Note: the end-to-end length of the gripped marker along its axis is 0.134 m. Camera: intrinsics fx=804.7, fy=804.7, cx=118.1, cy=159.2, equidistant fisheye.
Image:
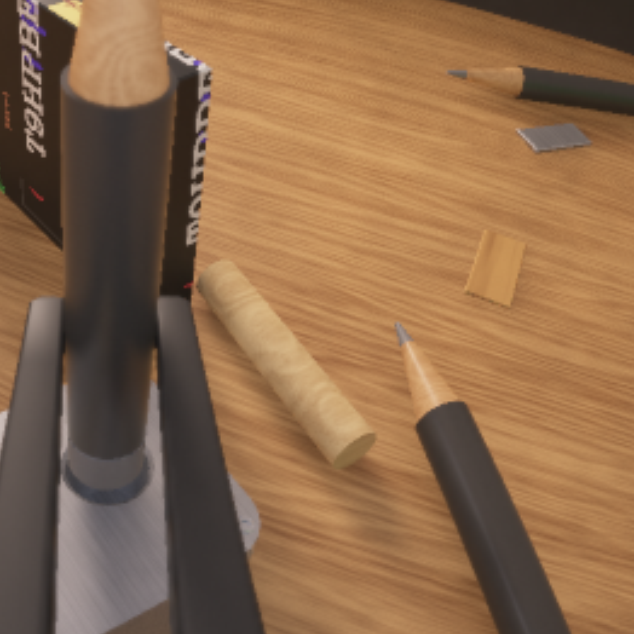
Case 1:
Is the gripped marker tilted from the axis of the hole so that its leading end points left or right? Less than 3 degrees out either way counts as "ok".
ok
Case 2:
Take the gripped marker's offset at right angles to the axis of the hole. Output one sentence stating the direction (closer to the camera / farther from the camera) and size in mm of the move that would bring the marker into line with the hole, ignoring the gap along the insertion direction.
Move it 1 mm farther from the camera.
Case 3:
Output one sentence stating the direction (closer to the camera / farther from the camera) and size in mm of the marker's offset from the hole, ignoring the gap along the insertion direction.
The marker is 1 mm closer to the camera.
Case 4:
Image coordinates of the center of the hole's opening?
[107, 466]
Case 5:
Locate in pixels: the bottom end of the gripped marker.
[105, 460]
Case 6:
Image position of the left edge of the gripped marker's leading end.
[72, 460]
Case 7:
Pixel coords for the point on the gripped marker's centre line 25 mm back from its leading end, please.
[108, 393]
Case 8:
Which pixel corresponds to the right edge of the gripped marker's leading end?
[138, 461]
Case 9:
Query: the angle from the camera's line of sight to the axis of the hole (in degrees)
32 degrees
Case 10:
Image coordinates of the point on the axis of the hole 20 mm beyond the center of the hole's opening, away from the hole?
[107, 415]
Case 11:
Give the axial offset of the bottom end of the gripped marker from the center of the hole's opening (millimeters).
4 mm
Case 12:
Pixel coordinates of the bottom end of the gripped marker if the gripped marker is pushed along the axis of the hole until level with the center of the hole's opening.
[105, 470]
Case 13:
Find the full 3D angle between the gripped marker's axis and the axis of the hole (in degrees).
1 degree
